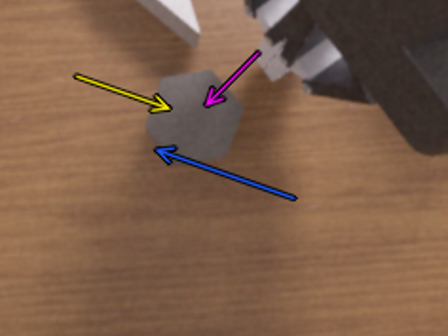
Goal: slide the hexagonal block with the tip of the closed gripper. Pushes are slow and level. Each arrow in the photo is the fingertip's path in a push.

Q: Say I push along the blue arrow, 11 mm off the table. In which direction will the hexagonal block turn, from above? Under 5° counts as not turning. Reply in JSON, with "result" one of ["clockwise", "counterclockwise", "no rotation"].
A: {"result": "clockwise"}
